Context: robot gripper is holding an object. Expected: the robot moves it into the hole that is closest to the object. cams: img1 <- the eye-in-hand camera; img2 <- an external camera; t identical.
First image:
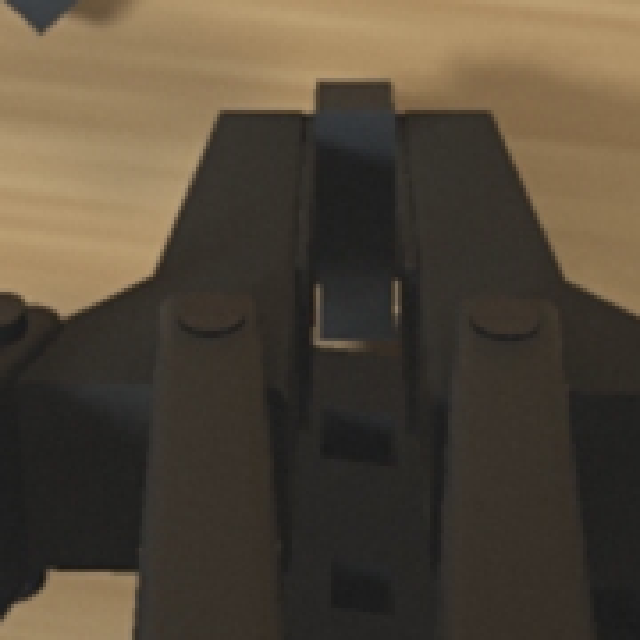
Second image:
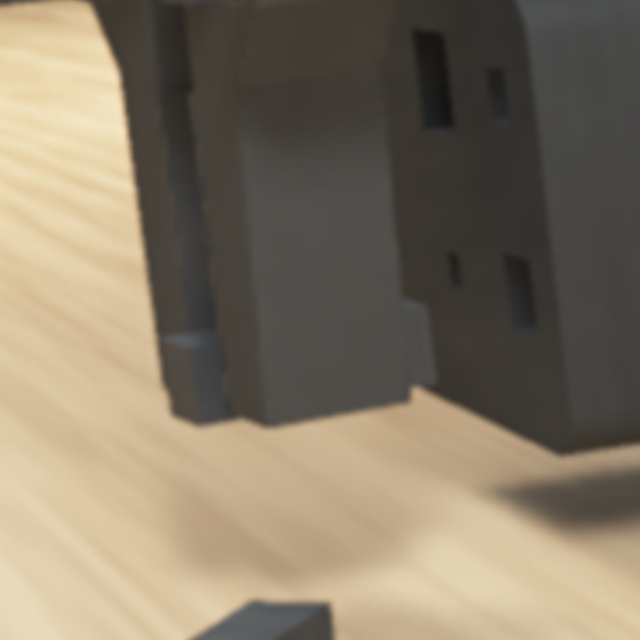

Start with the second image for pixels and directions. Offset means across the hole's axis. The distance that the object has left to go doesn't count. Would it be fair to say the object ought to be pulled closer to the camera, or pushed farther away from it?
pushed
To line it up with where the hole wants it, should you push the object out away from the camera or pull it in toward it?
Push out
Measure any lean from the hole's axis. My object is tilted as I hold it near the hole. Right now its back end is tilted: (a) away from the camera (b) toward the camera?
b
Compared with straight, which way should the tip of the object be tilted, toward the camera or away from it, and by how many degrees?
Toward the camera, 7°
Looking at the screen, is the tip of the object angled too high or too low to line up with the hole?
Too high
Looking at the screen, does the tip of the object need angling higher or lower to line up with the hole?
Lower
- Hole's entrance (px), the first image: (358, 436)
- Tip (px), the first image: (357, 320)
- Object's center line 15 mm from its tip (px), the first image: (355, 184)
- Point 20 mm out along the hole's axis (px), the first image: (382, 261)
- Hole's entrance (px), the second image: (520, 295)
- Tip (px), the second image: (414, 340)
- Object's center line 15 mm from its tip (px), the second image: (271, 365)
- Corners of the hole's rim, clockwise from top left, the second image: (502, 251), (529, 260), (538, 340), (511, 329)
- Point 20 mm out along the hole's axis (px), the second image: (323, 323)
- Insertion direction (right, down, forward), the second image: [0.98, -0.11, 0.18]
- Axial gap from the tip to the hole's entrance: 11.6 mm
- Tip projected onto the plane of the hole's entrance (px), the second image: (528, 323)
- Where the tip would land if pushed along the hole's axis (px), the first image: (344, 418)
